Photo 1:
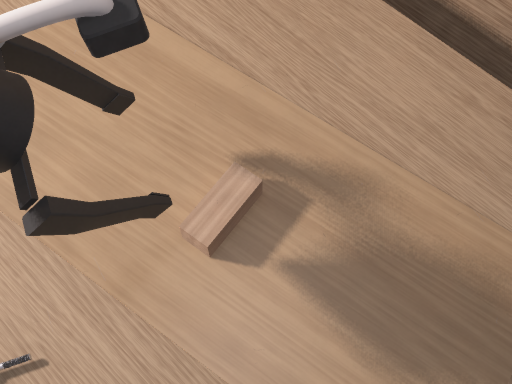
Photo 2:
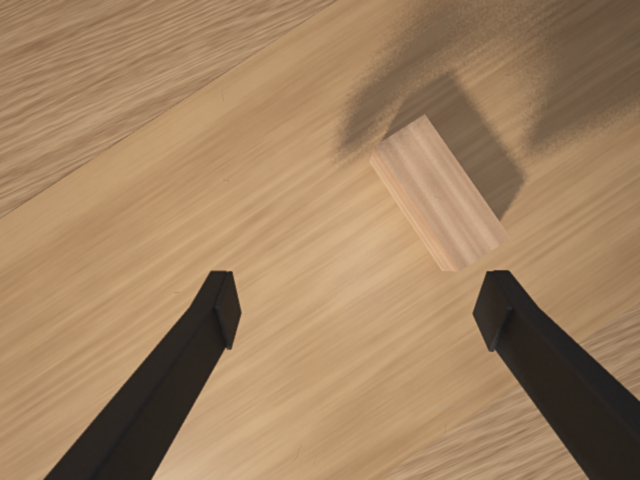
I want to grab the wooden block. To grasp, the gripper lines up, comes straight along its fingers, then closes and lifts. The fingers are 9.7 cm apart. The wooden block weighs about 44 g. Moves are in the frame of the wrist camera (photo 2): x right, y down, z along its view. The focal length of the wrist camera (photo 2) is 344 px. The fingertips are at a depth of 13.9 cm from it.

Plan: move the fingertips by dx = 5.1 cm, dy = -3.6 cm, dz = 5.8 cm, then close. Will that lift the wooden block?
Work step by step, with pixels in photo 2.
Open fingertips: [349, 215] and [520, 214]
Their height above the table: 1.4 cm
Way in: clear.
The fingers overlap it by 2.9 cm from their tips.
Width at the pads: 4.7 cm
Once gripped, the pads press on it head-on.
Weight: about 44 g
Center of mass: [433, 196]
The pads can hold that.
Answer: Yes.

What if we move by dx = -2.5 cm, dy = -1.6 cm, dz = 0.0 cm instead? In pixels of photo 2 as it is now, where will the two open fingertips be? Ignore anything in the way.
[177, 253] and [416, 253]

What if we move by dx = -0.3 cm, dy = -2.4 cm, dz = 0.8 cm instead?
[235, 234] and [463, 233]

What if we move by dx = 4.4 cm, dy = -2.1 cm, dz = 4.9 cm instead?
[339, 241] and [518, 241]

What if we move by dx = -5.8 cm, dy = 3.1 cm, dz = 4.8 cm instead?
[153, 335] and [330, 336]
